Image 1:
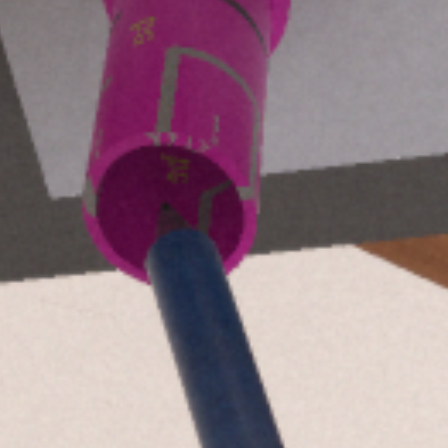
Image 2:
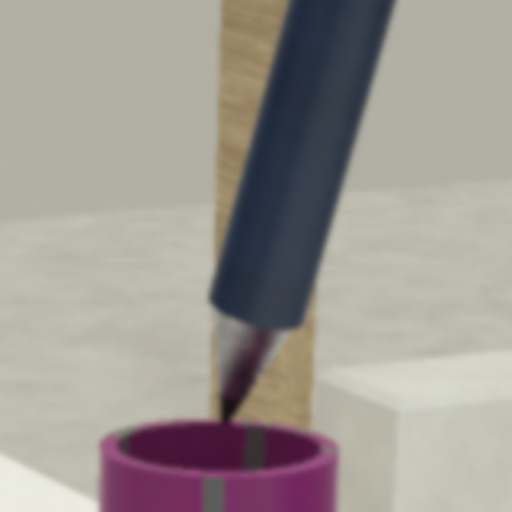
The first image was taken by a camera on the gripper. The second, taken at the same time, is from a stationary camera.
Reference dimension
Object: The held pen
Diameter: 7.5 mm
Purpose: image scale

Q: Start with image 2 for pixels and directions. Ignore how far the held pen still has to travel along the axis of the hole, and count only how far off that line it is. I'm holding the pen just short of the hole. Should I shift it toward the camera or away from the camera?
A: I should shift it toward the camera.
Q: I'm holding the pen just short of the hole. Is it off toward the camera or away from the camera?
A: It's off away from the camera.
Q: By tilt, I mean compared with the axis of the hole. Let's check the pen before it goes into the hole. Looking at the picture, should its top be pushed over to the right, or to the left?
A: Left
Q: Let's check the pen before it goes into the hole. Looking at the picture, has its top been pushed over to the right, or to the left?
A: Right
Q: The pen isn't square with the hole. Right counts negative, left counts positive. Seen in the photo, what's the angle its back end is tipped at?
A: -13.2°
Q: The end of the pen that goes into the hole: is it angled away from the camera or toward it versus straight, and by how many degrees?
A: Away from the camera, 8.3°
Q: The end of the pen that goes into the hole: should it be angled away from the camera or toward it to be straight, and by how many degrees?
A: Toward the camera, 8.3°
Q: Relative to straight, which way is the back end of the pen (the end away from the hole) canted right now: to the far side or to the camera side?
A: Camera side
